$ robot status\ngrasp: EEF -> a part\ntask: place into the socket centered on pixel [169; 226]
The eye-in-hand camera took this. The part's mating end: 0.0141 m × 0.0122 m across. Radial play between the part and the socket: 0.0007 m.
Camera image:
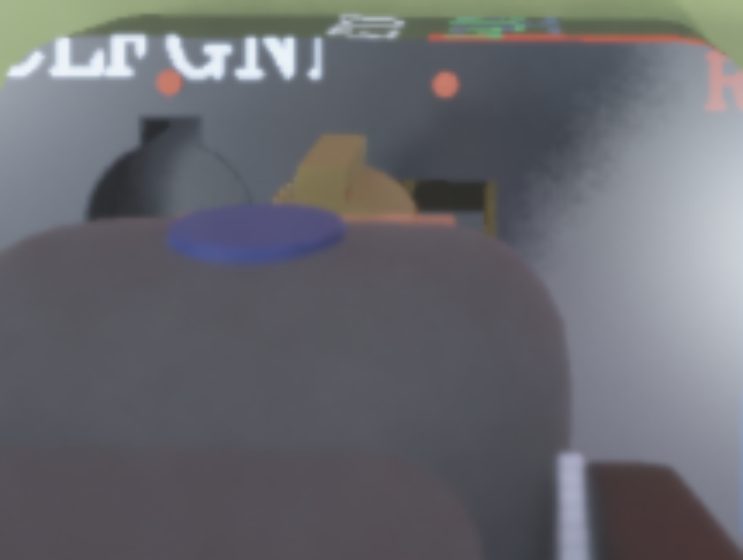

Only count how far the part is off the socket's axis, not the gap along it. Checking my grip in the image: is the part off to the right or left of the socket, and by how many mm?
Right, 15.8 mm
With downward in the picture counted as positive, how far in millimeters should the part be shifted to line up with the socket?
+1.8 mm
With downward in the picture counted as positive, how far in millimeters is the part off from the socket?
-1.8 mm
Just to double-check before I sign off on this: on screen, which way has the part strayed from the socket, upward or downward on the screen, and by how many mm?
Upward, 1.8 mm
